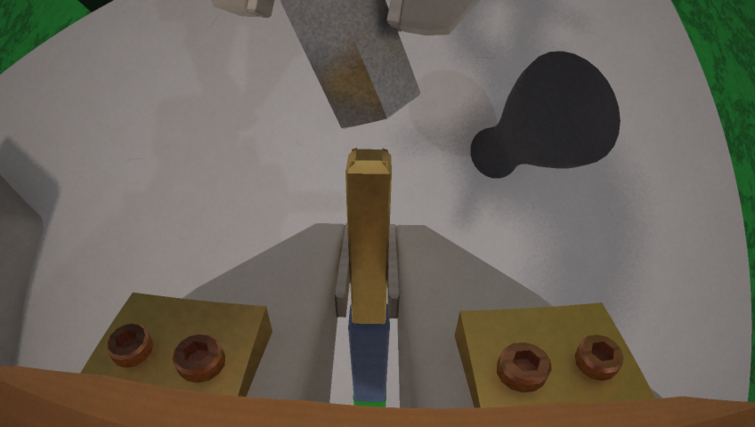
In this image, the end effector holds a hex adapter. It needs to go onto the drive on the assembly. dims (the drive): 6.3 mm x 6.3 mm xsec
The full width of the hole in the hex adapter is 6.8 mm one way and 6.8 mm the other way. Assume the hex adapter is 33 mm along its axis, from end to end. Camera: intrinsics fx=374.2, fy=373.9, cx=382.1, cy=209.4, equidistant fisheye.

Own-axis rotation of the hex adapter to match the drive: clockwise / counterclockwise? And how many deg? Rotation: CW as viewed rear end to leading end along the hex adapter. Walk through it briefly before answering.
Across its leading end, its midline runs from x=339, y=122 to x=414, y=89
Matched to the drive, that would run from x=339, y=119 to x=415, y=91
So it's rolled about 13° counterclockwise
=> 13° clockwise
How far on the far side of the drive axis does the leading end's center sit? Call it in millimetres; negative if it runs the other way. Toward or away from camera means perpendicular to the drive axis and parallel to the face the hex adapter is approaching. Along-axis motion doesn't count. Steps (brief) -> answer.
Leading end at x=376, y=105, drive at x=369, y=154
Gap along the axis ≈ 6.3 mm
Pushed straight on, it lands at x=376, y=145
Its miss has a component of 9.5 px farther from the camera
Scale that way ≈ 2.92 px/mm
Offset = 9.5 / 2.92 = 3.3 mm
=> 3.3
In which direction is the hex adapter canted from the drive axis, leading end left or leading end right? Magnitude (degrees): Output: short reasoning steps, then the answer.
Leading end at x=376, y=105
10 mm back along its center line: x=349, y=41
If it were straight, that would be at x=378, y=35
The difference has a component of 28.5 px left
At about 7.57 px/mm, that's 28.5 / 7.57 = 3.8 mm
Its rear end leans asin(3.8 / 10) = 22° that way, so its leading end points right
=> 22° right
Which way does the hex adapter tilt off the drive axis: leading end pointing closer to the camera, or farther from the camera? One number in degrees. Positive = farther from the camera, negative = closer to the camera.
2
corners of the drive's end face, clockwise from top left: x=352, y=146, x=387, y=147, x=387, y=163, x=349, y=162
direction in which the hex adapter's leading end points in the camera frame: [0.36, 0.75, 0.56]
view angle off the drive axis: 64°
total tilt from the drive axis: 22°
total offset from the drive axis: 3.4 mm
